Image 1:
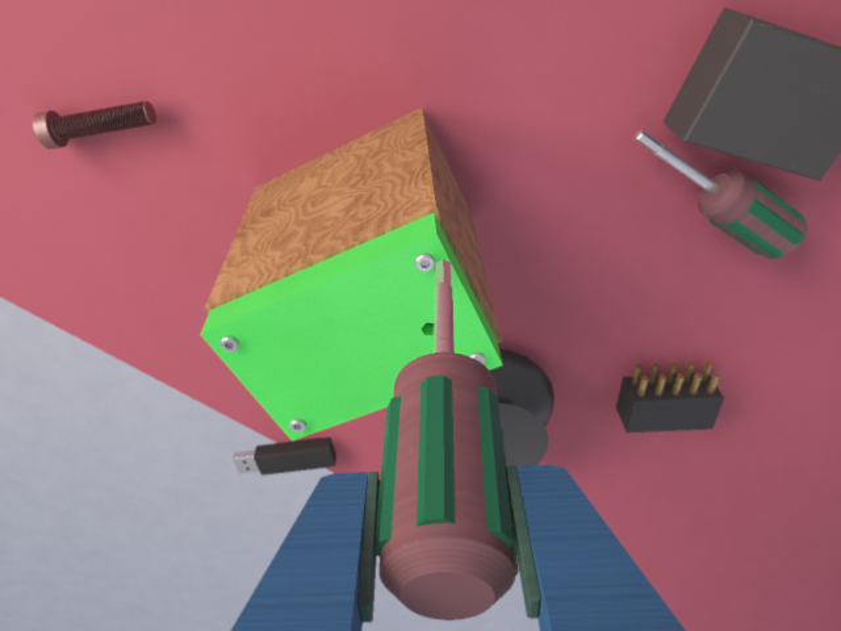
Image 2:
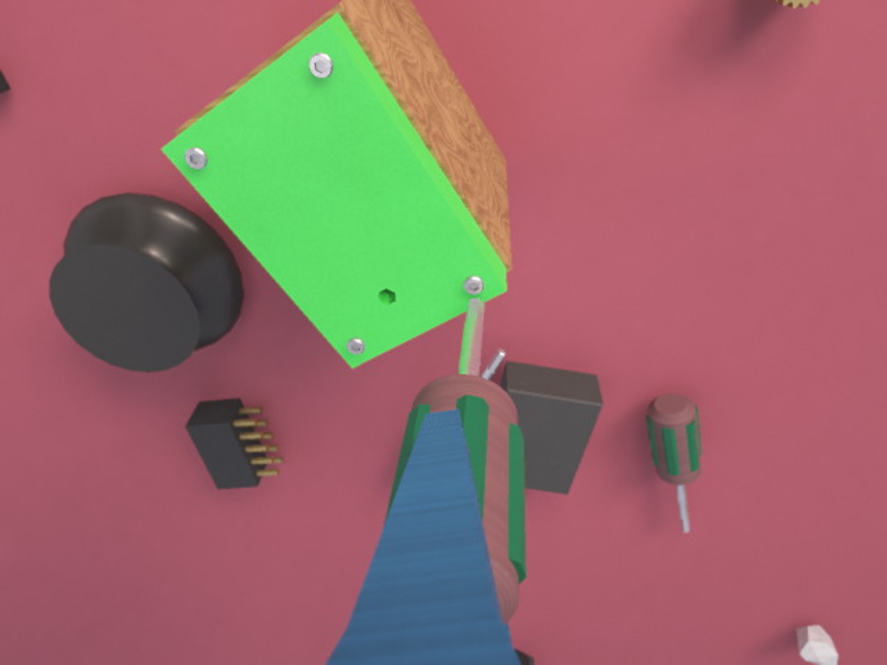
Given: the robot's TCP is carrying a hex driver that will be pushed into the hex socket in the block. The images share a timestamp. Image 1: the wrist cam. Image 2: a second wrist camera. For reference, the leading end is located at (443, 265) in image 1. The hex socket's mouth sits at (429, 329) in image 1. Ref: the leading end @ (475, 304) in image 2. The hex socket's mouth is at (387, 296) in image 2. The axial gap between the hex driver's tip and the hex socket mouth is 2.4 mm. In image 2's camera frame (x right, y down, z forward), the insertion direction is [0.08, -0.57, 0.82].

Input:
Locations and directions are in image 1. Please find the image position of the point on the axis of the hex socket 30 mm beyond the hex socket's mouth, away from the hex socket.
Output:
(437, 411)
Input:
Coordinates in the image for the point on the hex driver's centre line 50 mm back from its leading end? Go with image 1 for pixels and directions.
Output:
(445, 423)
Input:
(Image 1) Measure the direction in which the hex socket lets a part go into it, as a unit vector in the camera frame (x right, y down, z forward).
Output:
[-0.02, -0.59, 0.81]
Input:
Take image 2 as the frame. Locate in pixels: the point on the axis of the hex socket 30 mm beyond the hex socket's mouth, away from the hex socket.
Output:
(367, 375)
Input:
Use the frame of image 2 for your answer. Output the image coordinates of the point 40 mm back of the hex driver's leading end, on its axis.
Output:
(464, 411)
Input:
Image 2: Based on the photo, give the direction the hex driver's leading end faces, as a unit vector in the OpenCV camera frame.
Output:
[0.12, -0.51, 0.85]
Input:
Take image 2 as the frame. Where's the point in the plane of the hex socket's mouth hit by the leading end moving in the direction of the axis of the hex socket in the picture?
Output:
(476, 299)
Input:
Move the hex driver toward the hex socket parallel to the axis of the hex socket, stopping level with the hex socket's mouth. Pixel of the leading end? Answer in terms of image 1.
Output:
(442, 260)
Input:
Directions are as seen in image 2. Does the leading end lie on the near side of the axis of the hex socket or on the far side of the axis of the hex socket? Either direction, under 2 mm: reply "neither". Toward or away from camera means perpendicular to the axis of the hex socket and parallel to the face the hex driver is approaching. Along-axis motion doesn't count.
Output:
near side
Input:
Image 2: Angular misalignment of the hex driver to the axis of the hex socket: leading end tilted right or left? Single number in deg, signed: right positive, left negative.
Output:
+2
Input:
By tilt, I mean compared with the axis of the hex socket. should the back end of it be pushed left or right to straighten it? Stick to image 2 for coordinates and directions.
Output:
right
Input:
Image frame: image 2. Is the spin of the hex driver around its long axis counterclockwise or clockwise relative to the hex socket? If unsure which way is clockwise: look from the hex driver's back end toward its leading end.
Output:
clockwise
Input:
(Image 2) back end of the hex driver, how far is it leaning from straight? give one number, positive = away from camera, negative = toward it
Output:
-3°
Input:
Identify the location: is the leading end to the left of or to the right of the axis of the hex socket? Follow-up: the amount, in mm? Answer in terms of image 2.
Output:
right, 20.9 mm
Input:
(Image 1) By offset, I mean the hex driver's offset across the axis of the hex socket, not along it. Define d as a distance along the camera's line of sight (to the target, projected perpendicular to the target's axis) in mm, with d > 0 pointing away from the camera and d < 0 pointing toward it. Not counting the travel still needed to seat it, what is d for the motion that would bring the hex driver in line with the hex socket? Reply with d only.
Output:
20.4
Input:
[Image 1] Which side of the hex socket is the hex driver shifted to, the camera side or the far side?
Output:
The camera side, 20.4 mm.
